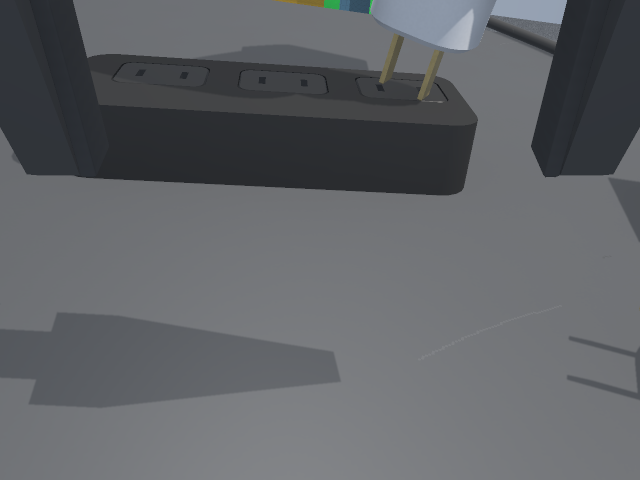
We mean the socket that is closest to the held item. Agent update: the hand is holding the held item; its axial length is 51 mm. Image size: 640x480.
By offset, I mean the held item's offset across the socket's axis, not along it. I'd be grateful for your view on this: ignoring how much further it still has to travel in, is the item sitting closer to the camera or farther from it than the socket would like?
closer
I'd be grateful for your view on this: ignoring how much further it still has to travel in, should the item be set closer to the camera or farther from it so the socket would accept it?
farther
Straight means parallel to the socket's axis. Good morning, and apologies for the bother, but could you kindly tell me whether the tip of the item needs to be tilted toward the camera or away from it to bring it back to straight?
Toward
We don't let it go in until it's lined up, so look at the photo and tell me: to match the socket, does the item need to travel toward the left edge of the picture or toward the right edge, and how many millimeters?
Toward the left edge, 1 mm
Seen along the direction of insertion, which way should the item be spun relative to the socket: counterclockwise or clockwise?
It should be spun counterclockwise.
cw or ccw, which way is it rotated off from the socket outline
cw
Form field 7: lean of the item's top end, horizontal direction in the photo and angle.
Right, 10°
